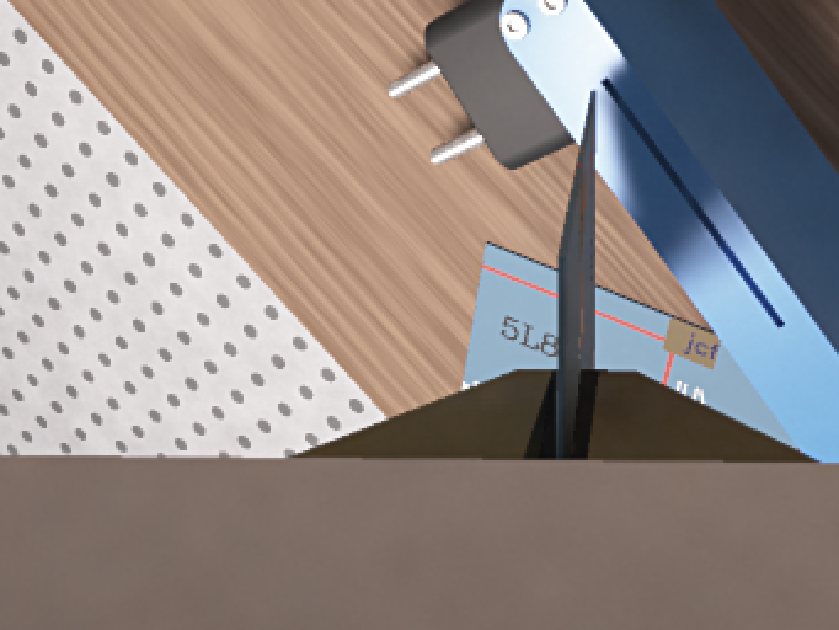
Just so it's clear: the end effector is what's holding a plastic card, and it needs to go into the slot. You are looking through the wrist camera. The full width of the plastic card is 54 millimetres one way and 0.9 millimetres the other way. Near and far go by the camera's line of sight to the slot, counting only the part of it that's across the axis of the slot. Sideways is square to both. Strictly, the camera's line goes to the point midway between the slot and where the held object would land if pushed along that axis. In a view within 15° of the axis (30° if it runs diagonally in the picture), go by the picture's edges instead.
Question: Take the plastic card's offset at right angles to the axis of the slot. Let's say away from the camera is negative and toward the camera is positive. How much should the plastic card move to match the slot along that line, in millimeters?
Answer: +11.5 mm

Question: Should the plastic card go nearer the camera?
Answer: Yes

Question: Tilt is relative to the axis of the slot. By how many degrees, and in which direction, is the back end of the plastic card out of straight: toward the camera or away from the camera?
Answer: 23°, toward the camera

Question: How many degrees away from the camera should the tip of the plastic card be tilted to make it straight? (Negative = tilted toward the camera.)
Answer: -23°

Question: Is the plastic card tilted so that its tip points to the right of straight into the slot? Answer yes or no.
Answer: no

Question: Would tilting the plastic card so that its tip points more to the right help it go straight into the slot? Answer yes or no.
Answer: yes

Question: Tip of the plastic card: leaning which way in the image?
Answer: Left

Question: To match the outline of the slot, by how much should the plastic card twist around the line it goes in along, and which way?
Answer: Anticlockwise, 35°.

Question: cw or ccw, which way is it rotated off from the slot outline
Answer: cw

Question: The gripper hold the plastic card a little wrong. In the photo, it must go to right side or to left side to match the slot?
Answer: Right side

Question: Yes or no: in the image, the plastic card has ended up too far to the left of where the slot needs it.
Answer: Yes

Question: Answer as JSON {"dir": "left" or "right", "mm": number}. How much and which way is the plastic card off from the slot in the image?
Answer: {"dir": "left", "mm": 12.0}
